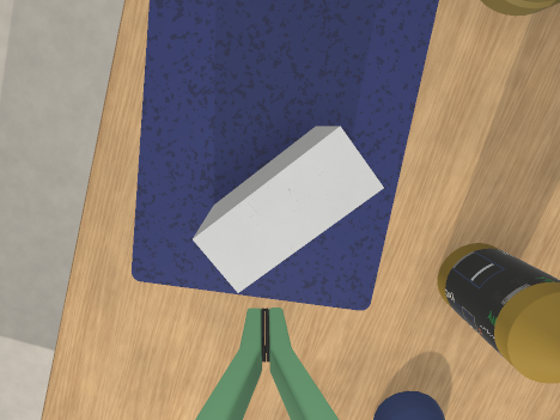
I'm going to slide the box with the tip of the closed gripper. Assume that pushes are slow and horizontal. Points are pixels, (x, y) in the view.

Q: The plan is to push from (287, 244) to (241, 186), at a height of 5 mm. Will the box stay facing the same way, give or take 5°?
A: No
